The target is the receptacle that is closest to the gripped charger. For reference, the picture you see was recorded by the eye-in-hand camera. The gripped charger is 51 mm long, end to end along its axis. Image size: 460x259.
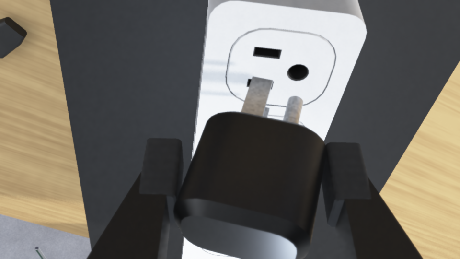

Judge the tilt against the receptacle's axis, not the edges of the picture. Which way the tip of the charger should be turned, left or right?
It should be turned to the left.
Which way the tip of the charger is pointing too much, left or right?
It points too much to the right.
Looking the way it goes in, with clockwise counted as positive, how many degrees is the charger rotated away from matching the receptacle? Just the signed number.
-6
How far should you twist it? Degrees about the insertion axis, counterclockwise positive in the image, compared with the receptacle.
-6
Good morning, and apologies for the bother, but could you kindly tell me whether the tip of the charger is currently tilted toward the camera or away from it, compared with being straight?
Toward
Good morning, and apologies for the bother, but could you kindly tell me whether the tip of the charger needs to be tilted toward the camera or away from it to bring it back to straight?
Away
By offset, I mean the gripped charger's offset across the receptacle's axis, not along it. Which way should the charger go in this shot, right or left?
It should go right.
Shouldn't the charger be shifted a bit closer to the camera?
Yes
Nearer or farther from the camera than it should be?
farther
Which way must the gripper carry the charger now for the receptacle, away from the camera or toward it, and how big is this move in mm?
Toward the camera, 5.1 mm.
